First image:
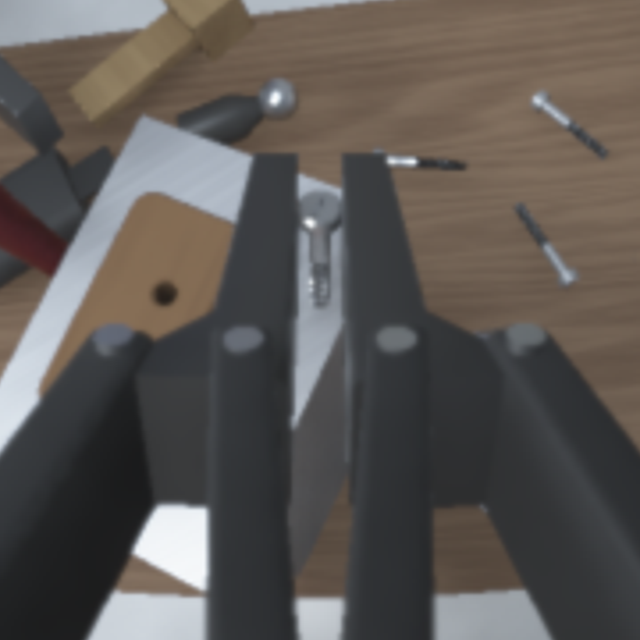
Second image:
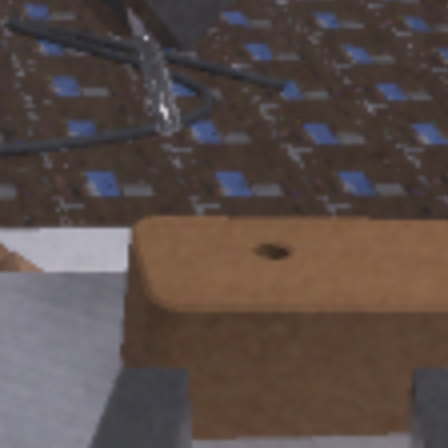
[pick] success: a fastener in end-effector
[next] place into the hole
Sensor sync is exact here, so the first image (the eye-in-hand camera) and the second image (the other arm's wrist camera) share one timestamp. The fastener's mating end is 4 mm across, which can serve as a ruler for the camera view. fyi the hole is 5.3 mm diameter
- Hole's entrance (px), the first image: [164, 292]
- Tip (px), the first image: [319, 300]
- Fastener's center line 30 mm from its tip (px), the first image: [319, 213]
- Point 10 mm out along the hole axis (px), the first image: [148, 279]
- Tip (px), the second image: [170, 129]
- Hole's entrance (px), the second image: [271, 248]
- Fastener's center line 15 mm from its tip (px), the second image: [148, 42]
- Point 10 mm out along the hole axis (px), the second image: [279, 186]
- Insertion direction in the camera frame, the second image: [-0.12, 0.89, 0.44]
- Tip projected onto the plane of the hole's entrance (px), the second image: [167, 156]
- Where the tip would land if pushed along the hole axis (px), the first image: [324, 306]

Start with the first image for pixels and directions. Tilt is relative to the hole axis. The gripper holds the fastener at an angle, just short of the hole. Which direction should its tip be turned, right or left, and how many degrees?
Right, 10 degrees

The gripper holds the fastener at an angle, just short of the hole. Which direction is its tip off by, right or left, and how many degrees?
Left, 10 degrees

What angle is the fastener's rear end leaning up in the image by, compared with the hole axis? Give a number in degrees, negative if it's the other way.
15

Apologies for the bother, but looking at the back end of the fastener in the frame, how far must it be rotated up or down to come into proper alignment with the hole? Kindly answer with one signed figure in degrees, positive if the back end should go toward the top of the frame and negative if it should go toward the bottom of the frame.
-15°

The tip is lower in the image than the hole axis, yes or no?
Yes

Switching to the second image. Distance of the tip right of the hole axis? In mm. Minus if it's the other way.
-17.4

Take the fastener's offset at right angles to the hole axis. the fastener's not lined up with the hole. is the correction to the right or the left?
to the right
